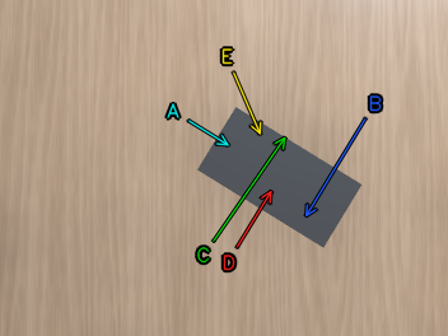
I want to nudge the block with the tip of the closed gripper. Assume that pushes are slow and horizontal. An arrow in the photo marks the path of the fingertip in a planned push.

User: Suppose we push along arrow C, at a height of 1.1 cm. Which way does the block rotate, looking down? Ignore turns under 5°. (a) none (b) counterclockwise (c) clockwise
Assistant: c
